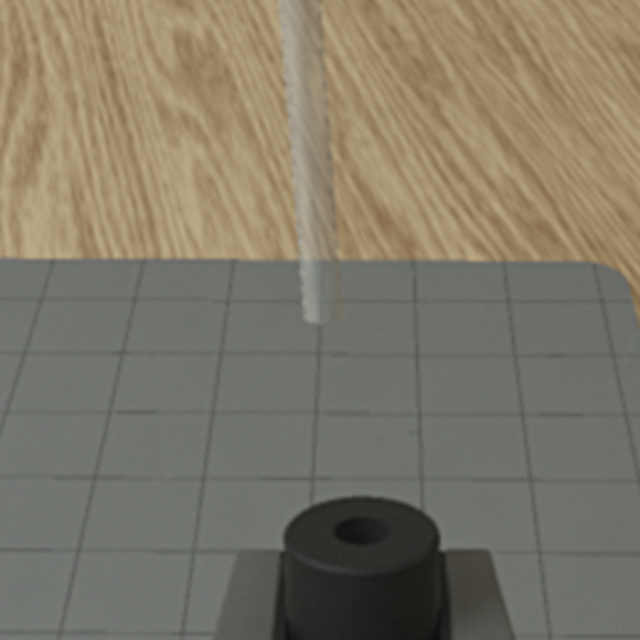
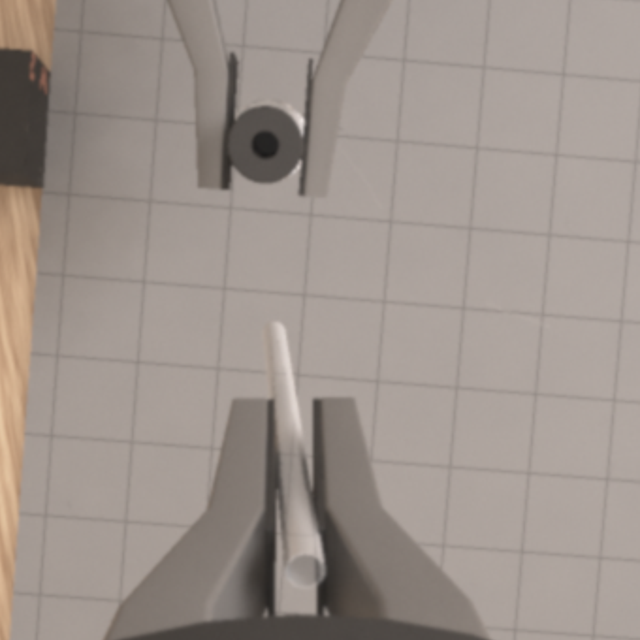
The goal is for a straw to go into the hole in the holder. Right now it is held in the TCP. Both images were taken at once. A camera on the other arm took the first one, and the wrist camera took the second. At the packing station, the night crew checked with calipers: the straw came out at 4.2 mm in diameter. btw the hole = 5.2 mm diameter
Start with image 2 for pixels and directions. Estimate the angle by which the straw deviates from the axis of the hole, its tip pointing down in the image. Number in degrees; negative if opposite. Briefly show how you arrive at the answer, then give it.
Tip at (273, 332)
50 mm back along its center line: (285, 421)
If it were straight, that would be at (268, 398)
The difference has a component of 23.5 px down in the image
At about 6.71 px/mm, that's 23.5 / 6.71 = 3.5 mm
Its rear end leans asin(3.5 / 50) = 4° that way, so its tip points up in the image
Final answer: -4

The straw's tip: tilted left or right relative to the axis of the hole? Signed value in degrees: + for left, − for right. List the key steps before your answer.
Tip at (273, 332)
50 mm back along its center line: (285, 421)
If it were straight, that would be at (268, 398)
The difference has a component of 16.5 px right
At about 6.95 px/mm, that's 16.5 / 6.95 = 2.4 mm
Its rear end leans asin(2.4 / 50) = 3° that way, so its tip points left
Final answer: +3

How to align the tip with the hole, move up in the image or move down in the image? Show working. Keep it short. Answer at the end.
Tip at (273, 332), hole at (265, 145)
Gap along the axis ≈ 7.7 mm
Pushed straight in, it lands at (274, 324)
Its miss has a component of 179.7 px down in the image
Scale that way ≈ 5.3 px/mm
Offset = 179.7 / 5.3 = 33.9 mm
Final answer: up

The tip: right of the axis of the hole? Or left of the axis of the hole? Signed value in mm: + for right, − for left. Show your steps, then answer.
Tip at (273, 332), hole at (265, 145)
Gap along the axis ≈ 7.7 mm
Pushed straight in, it lands at (274, 324)
Its miss has a component of 7.3 px right
Scale that way ≈ 5.28 px/mm
Offset = 7.3 / 5.28 = 1.4 mm
Final answer: +1.4
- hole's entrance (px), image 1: (361, 530)
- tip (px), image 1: (323, 317)
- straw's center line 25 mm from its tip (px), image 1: (305, 77)
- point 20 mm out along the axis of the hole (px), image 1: (359, 322)
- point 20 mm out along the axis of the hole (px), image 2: (262, 148)
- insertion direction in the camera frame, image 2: [-0.02, -0.25, 0.97]
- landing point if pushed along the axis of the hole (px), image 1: (325, 382)

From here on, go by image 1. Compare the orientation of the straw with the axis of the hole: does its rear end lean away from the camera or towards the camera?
away

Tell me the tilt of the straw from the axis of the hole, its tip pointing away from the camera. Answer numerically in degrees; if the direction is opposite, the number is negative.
-4

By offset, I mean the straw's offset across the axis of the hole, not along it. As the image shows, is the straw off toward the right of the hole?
No

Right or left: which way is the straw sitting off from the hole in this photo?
left
